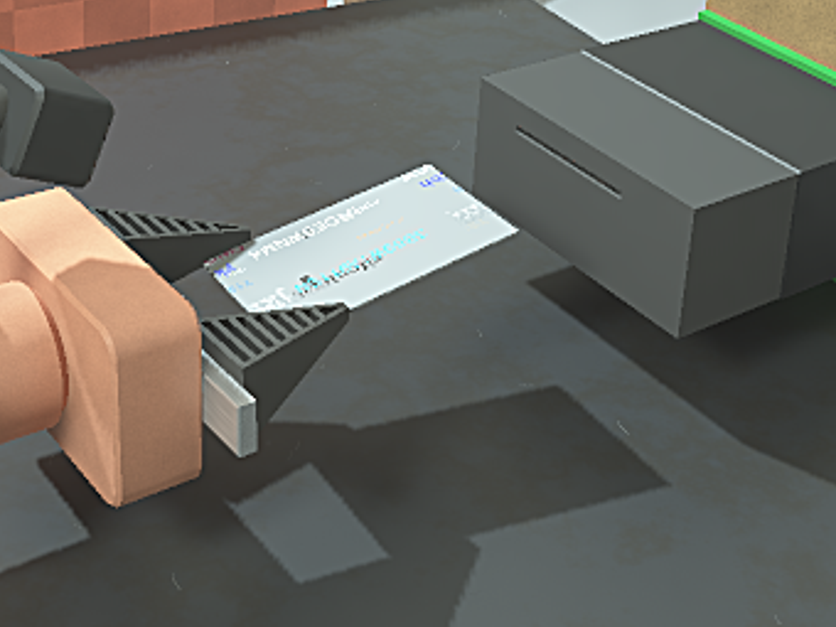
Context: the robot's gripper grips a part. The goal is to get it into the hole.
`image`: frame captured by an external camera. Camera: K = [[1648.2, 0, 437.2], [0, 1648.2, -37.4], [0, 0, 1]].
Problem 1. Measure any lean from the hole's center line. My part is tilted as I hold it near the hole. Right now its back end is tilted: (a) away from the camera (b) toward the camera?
a

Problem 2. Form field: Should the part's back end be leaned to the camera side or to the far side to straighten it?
The back end should be leaned 9° to the camera side.

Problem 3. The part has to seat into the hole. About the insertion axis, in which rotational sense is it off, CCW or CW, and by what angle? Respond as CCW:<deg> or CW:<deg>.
CCW:3

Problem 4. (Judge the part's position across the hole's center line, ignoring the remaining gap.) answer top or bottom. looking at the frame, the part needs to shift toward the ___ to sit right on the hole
top

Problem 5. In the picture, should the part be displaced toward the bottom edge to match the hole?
No

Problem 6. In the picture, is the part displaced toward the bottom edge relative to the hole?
Yes

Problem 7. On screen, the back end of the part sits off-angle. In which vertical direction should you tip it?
Up

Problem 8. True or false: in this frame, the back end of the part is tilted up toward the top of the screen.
False
